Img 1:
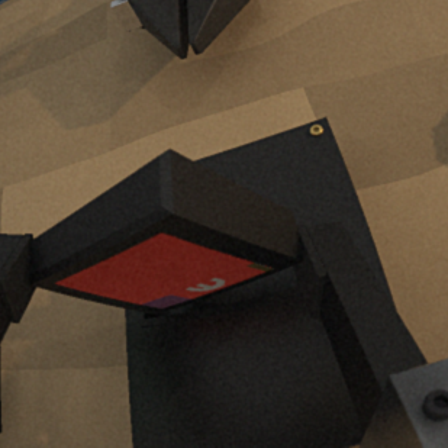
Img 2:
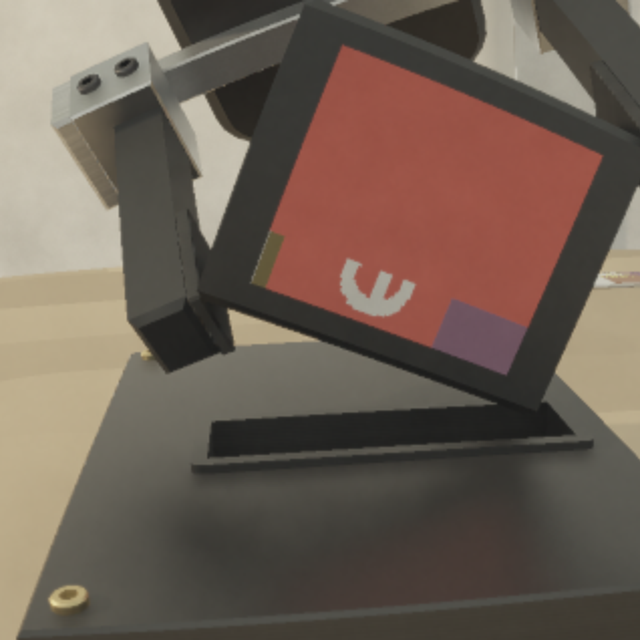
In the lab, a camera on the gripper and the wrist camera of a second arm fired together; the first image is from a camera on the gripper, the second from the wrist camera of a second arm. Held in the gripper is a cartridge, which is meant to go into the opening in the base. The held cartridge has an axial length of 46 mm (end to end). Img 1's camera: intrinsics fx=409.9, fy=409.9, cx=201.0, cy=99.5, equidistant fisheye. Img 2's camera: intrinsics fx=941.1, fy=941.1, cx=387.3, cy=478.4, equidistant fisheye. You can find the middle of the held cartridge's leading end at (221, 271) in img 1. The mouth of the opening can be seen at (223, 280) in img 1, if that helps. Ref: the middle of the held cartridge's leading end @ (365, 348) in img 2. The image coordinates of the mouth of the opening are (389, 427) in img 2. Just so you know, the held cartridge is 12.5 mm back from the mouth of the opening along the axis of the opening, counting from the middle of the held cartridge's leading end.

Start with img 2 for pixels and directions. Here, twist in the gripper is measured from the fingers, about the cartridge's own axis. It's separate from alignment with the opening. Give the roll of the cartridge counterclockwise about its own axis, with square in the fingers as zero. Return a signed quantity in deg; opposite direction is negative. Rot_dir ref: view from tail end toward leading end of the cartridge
3.6

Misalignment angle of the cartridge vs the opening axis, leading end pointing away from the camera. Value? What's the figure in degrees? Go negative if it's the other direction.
-2.9

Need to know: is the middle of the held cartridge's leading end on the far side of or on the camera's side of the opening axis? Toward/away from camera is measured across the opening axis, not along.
far side

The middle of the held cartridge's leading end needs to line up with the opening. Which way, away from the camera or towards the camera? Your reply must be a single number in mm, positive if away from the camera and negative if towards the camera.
-1.3
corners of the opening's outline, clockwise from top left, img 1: (142, 275), (304, 234), (316, 280), (144, 319)
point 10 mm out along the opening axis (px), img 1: (212, 271)
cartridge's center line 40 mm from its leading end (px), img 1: (103, 235)
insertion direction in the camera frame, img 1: [0.35, 0.63, 0.69]
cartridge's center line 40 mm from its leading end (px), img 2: (465, 103)
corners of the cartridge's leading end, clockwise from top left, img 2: (208, 285), (506, 391), (522, 413), (203, 300)
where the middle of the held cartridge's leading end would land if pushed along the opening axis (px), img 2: (367, 424)
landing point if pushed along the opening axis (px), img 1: (233, 283)
